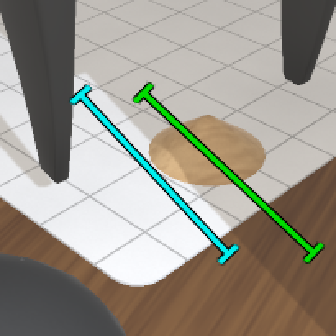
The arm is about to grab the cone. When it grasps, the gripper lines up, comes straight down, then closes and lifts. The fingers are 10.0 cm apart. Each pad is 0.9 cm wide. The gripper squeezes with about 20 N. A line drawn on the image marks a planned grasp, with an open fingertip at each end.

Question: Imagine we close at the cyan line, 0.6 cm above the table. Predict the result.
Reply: The fingers miss it, and close on air.
